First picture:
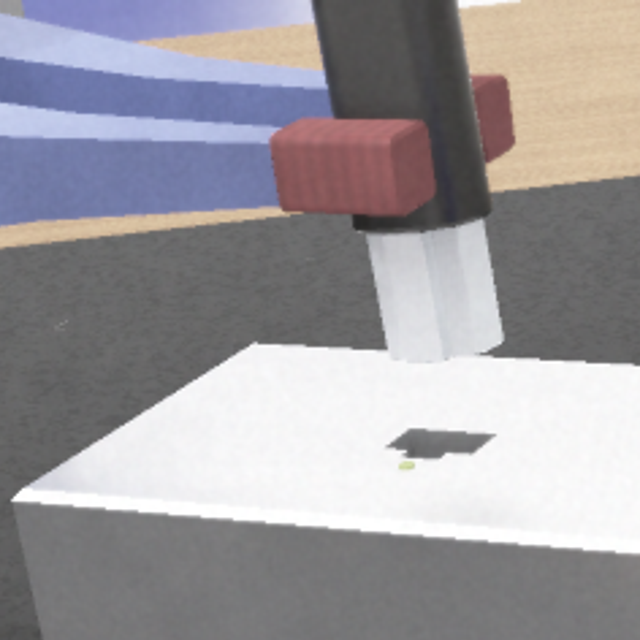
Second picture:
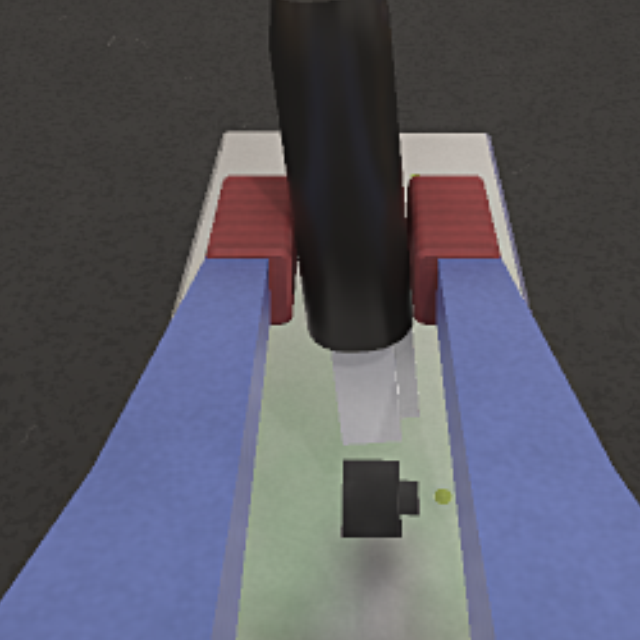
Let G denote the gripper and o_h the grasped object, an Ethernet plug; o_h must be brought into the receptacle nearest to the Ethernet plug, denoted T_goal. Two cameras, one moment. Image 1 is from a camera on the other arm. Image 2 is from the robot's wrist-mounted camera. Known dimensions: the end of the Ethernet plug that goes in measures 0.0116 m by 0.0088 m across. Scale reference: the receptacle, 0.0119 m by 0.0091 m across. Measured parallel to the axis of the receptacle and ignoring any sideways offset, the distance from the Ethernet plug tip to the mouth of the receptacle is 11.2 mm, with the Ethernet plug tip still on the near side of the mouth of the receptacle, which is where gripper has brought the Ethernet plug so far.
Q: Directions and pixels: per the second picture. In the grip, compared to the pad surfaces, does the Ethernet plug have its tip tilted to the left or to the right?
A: right
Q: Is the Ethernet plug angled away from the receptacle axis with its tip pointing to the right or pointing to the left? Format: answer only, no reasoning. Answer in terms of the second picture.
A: right
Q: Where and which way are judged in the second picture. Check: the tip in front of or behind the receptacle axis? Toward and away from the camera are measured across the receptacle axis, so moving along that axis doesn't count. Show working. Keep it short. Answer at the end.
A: The second picture: tip at [371, 405], receptacle at [371, 497]
The first picture: tip at [447, 351], receptacle at [440, 441]
Let g be the gap along the axis, d the offset away from the second picture's camera, and s the offset to the right in the second picture
s ≈ -0.1 mm
In the second picture it looks 9.8 mm out along the axis: 0.71 g + 0.7 d = 9.8
In the first picture it looks 10.1 mm out along the axis: 0.94 g - 0.17 d - 0.29 s = 10.1
Solving: g = 11.2 mm, d = 2.6 mm
=> behind
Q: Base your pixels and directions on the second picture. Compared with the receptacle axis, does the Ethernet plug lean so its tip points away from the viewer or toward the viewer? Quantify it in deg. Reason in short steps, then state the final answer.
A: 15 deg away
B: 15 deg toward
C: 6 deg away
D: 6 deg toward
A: If it were straight, the Ethernet plug would be seen about 50° from end-on
It's seen about 44° from end-on
Its rear end leans 50 - 44 = 6° toward the viewer, so its tip points away from the viewer
=> C
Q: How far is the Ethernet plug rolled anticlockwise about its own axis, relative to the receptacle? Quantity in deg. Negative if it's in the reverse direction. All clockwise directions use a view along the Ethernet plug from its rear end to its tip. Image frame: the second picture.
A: 1
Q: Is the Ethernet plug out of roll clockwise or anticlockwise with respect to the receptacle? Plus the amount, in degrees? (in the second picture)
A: anticlockwise, 1 deg
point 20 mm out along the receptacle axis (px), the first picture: [417, 277]
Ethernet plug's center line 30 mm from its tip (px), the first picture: [400, 89]
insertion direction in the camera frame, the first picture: [0.07, 0.89, 0.45]
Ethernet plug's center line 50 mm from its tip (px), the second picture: [329, 20]
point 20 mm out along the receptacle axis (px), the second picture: [372, 356]
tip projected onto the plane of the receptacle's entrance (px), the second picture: [370, 481]
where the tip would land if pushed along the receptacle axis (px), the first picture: [459, 442]
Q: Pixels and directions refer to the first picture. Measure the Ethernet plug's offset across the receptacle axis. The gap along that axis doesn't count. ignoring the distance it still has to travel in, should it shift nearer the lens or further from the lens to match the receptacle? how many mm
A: further from the lens, 1.2 mm
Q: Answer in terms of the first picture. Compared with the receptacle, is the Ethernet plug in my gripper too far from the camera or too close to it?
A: It's too close to the camera.
